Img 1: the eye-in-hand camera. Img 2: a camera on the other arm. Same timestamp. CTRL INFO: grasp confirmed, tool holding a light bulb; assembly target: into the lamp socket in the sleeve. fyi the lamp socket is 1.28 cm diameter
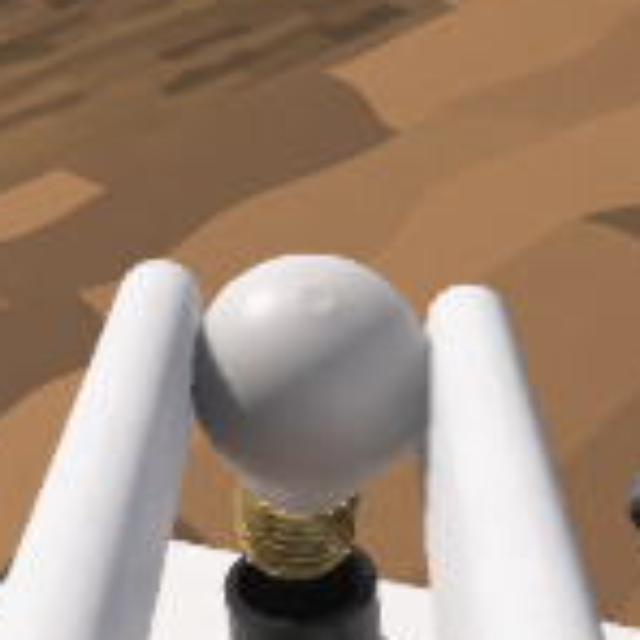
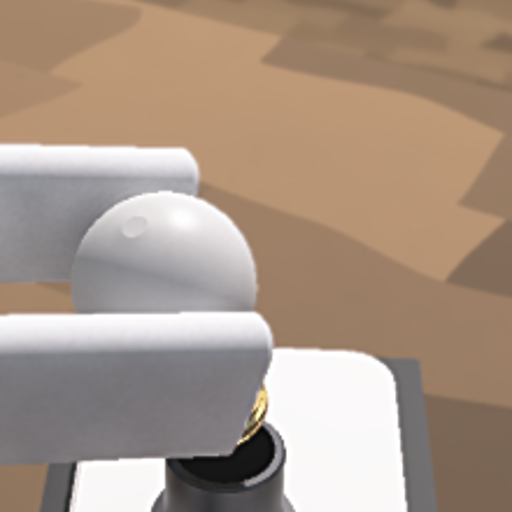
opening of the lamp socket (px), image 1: (300, 578)
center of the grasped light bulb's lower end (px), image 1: (295, 529)
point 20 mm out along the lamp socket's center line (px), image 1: (283, 412)
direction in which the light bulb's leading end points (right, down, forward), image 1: [-0.05, 0.66, 0.75]
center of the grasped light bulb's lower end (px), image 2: (224, 409)
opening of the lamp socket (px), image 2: (224, 447)
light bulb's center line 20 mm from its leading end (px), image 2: (177, 312)
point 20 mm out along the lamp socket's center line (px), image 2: (227, 322)
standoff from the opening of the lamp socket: 6 mm
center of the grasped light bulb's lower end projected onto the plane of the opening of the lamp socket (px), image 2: (223, 447)
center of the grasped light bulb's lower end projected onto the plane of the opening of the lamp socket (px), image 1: (300, 579)
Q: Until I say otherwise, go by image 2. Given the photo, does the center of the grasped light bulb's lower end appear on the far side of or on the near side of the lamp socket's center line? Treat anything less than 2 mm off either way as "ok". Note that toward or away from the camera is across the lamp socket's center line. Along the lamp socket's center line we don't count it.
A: ok
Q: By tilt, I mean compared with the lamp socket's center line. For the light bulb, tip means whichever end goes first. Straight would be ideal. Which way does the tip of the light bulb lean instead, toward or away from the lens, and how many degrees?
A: Away from the lens, 14°
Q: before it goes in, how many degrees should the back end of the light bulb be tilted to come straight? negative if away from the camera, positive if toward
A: -14°
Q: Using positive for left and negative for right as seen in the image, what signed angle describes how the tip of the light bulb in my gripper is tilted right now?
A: -16°
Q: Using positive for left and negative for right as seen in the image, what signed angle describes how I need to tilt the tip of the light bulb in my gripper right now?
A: 16°
